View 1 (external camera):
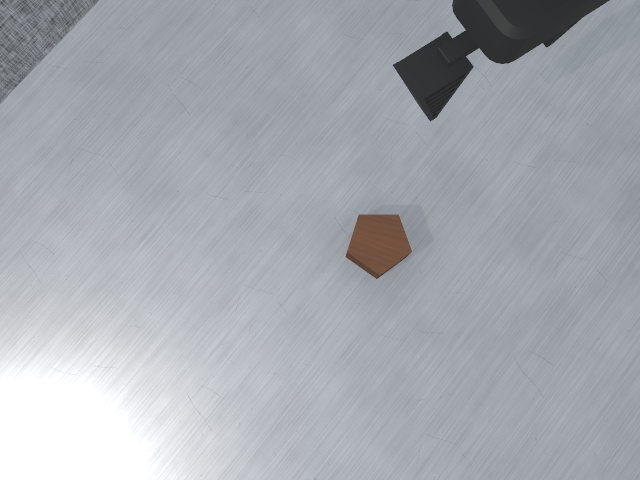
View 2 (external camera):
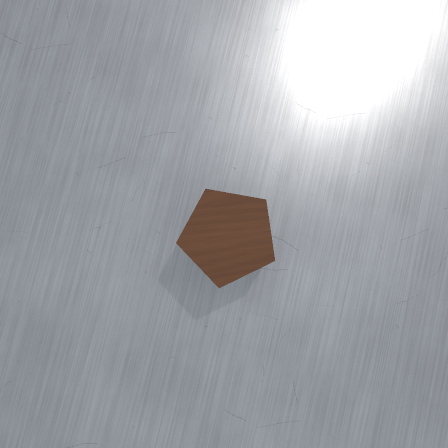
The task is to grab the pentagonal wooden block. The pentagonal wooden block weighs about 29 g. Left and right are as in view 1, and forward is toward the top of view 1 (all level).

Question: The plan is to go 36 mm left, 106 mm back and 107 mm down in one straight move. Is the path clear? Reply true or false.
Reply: true
